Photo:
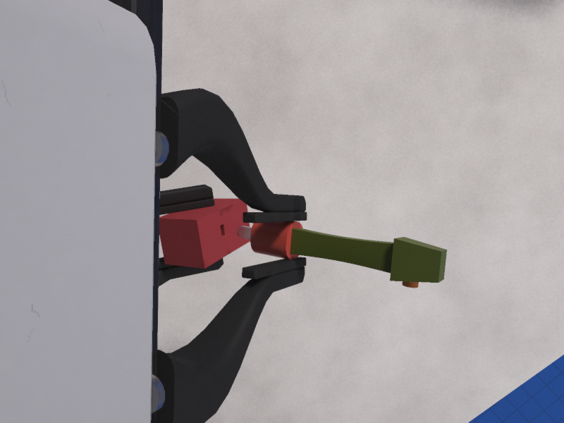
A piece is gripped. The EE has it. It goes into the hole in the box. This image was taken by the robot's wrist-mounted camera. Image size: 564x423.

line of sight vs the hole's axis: 53°
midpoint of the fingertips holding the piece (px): [300, 238]
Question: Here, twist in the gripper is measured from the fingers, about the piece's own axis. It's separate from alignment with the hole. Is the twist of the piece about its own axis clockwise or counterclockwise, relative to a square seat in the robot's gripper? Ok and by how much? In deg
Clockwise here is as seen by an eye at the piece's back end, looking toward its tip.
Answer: Hard to tell from this view: probably between 20° clockwise and 14° counterclockwise. I'd look again from closer, or from another side.
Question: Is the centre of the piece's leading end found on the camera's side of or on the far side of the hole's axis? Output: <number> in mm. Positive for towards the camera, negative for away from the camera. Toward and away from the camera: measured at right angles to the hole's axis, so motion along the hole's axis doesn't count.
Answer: 1.5
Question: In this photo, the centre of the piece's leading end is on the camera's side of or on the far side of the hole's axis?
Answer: camera's side
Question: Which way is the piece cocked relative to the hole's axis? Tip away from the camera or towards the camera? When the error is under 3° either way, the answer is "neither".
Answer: away
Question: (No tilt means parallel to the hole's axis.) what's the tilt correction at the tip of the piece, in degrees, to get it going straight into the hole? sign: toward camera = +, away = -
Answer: +4°
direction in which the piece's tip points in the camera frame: [-0.82, -0.10, 0.56]
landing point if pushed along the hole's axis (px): [220, 230]
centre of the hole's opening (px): [223, 230]
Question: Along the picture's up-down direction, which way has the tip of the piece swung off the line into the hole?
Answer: Upward
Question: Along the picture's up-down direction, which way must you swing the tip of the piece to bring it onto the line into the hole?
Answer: Downward
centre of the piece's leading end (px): [237, 231]
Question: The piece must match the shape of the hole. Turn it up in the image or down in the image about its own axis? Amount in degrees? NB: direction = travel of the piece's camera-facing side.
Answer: Hard to tell from this view: probably between 5° down and 39° down. A closer look or another angle would help.
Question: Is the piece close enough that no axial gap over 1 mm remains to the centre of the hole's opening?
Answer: no
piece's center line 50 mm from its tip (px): [402, 259]
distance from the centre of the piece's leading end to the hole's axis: 1.5 mm
